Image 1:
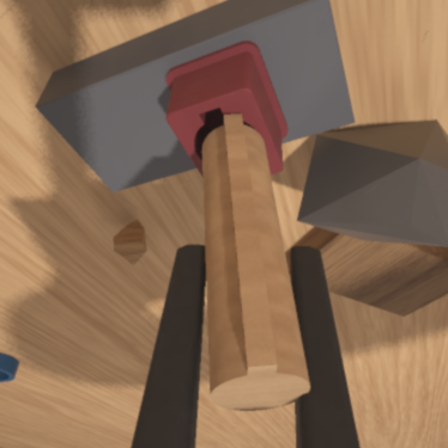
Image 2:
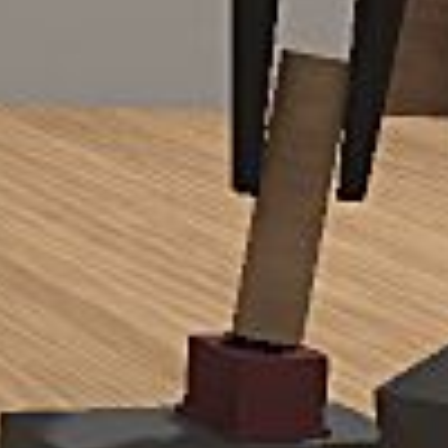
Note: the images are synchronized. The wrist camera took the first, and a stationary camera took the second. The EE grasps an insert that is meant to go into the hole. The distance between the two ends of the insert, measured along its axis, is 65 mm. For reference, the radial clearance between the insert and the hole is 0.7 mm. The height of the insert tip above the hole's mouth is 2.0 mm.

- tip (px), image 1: x=233, y=151
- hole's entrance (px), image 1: x=227, y=146
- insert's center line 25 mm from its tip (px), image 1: x=241, y=219
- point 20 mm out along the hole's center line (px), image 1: x=224, y=200
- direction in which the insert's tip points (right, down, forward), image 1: [-0.09, -0.77, 0.63]
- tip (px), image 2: x=266, y=336
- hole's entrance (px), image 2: x=259, y=344
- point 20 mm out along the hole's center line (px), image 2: x=266, y=259
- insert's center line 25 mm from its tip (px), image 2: x=286, y=230
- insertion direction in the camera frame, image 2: [-0.08, 0.97, 0.23]
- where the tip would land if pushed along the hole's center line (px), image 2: x=266, y=345
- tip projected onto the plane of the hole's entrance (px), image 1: x=233, y=146
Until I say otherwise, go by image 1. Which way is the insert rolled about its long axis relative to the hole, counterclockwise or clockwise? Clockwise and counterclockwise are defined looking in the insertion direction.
clockwise
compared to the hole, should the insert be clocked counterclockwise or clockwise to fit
counterclockwise
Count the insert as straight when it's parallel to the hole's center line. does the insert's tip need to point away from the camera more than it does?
no
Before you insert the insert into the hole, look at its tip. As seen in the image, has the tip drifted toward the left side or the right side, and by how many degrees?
The left side, 6 degrees
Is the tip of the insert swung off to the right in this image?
No.
